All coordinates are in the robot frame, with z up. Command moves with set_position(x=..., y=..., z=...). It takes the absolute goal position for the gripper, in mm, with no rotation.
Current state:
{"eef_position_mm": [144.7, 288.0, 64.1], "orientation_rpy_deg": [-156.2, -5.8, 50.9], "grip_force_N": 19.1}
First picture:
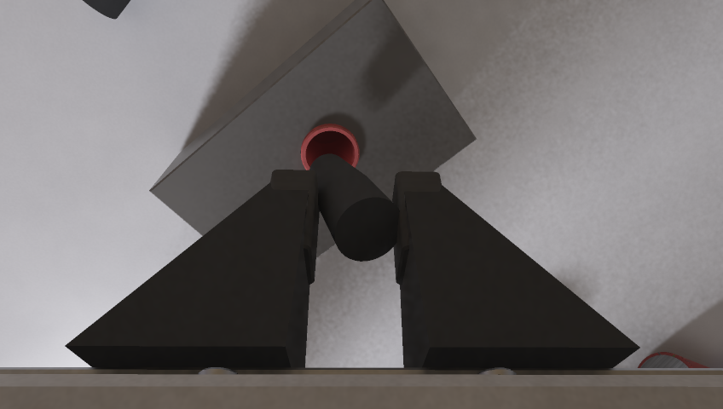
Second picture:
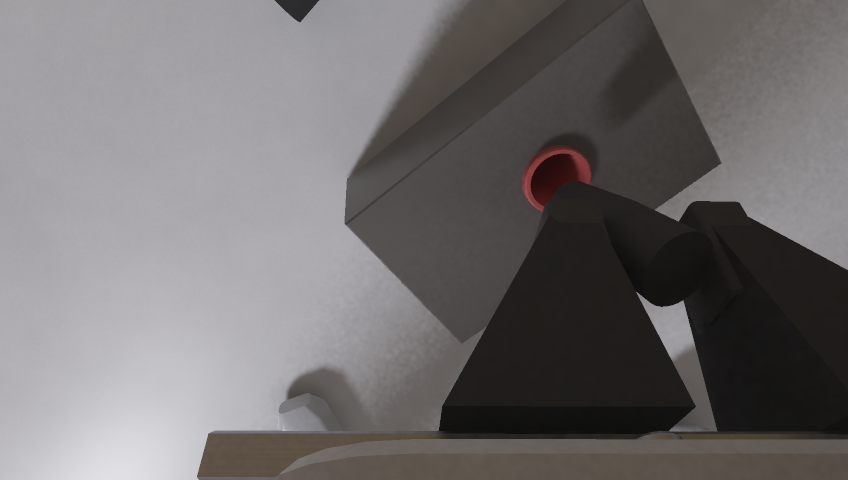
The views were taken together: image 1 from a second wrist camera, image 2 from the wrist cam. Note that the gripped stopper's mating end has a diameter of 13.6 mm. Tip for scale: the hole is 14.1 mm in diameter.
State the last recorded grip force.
19.1 N
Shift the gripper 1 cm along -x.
set_position(x=134.7, y=288.0, z=64.1)
